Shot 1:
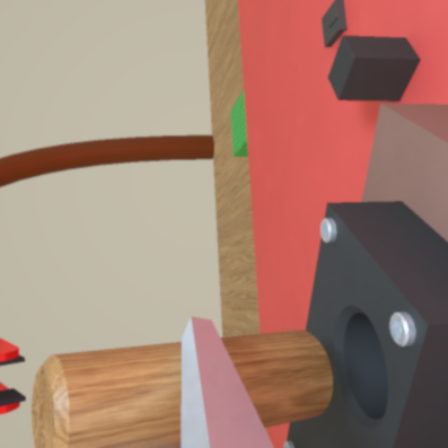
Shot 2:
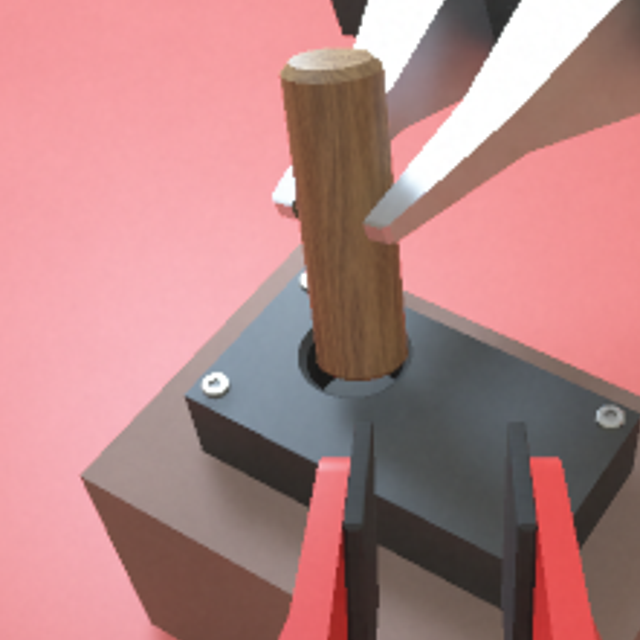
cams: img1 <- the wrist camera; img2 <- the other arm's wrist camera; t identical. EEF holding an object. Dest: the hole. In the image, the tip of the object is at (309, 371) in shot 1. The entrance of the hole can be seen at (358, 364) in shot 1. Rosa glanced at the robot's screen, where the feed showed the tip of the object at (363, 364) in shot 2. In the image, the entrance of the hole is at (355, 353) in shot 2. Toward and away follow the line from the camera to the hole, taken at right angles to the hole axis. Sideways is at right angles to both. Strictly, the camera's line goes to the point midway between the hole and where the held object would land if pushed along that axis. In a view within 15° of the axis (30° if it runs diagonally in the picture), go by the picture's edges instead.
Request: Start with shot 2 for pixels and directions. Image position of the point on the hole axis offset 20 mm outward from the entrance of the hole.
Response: (346, 294)
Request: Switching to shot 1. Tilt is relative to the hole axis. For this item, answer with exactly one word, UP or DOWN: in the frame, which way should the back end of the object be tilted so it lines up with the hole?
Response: UP
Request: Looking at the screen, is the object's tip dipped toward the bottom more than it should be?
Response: No
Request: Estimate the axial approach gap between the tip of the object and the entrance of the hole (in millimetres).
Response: 8.4 mm
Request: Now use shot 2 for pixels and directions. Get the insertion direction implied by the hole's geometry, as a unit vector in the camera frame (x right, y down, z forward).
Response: [0.03, 0.54, 0.84]
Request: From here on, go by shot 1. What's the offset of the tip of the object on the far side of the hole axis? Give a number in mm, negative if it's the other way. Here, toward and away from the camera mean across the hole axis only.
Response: 11.1
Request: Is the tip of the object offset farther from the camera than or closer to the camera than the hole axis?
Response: farther
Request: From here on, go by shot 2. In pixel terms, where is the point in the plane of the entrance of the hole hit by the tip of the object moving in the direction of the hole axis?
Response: (366, 387)
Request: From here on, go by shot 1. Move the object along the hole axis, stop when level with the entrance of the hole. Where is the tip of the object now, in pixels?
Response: (340, 369)
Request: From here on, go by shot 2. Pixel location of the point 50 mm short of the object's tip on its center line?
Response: (339, 144)
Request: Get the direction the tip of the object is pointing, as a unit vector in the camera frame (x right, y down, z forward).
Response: [0.06, 0.81, 0.58]
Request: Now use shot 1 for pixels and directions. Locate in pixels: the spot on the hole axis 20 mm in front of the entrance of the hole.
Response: (277, 371)
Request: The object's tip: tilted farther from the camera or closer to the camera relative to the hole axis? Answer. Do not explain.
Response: farther
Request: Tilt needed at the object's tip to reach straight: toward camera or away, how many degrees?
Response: Toward, 21.7°
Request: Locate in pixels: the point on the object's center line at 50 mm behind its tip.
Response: (125, 400)
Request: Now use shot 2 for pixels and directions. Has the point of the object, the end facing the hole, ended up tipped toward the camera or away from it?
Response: Toward the camera
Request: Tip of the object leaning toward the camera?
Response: Yes
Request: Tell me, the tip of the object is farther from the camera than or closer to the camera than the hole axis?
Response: closer
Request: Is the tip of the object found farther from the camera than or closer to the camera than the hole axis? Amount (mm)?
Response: closer, 11.0 mm
